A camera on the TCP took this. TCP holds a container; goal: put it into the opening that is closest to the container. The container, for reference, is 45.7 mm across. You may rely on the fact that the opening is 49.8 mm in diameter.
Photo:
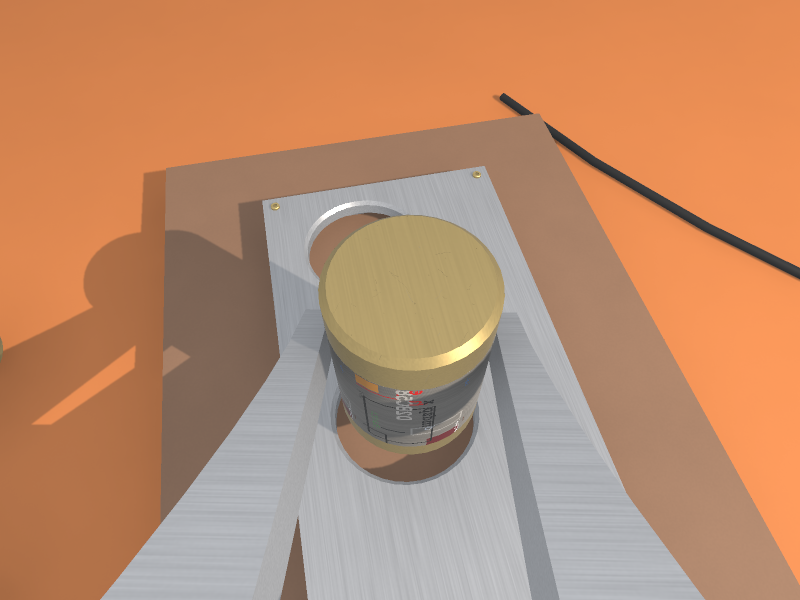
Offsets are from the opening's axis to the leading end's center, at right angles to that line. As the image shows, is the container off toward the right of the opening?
Yes

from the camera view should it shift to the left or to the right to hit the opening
to the left

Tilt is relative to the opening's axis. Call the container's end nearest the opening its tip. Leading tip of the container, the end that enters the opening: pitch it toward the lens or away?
Toward the lens

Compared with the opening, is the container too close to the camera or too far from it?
Too far
